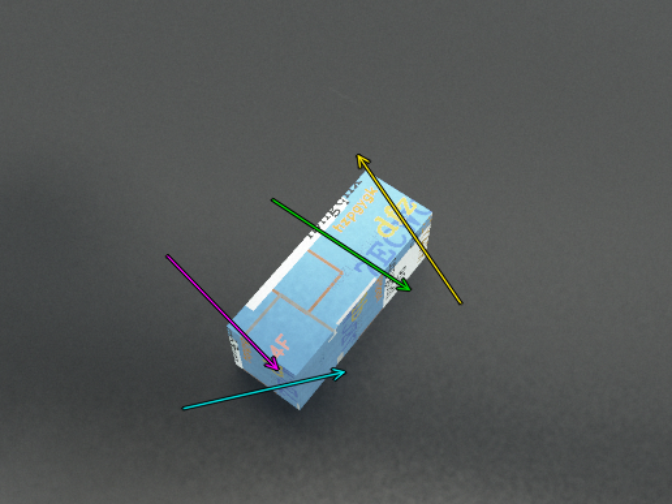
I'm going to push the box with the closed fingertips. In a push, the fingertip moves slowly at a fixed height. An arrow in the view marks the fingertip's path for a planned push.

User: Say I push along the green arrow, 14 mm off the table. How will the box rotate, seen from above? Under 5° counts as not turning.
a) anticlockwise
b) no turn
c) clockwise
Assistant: c
